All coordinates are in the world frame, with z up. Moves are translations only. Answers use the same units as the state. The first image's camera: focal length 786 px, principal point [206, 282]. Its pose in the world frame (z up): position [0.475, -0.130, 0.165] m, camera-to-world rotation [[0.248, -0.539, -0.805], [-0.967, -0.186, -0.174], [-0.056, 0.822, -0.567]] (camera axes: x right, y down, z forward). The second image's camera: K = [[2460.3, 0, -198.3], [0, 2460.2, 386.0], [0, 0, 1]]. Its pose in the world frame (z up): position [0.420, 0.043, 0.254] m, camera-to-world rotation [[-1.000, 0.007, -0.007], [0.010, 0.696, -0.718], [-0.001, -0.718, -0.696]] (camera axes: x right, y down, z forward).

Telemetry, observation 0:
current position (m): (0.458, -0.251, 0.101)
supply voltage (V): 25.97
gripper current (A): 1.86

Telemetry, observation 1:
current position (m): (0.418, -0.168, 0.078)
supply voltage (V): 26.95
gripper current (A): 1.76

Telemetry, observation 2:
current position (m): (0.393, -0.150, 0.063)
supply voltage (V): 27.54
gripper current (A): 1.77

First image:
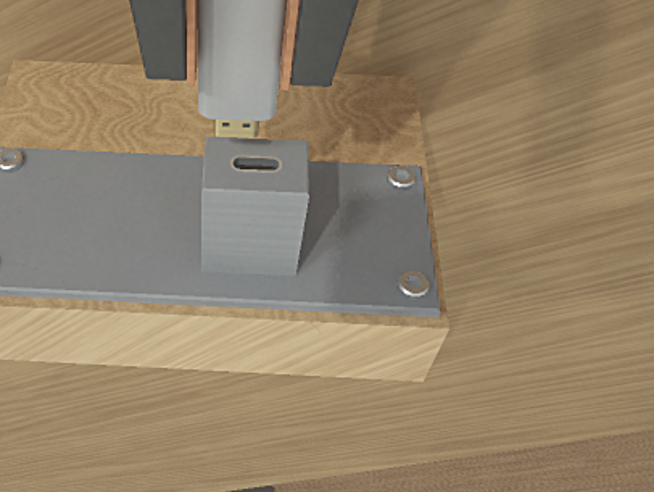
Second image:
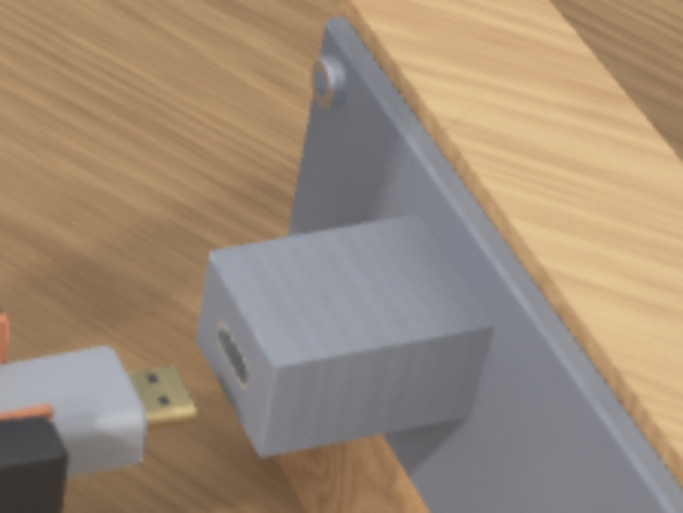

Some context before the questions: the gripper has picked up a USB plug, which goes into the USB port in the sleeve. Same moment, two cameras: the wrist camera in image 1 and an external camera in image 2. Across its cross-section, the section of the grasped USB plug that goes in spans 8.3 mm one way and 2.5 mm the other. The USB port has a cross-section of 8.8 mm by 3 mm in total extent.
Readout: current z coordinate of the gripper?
0.063

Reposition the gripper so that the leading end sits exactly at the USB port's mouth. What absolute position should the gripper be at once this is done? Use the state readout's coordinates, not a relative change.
(0.387, -0.156, 0.063)
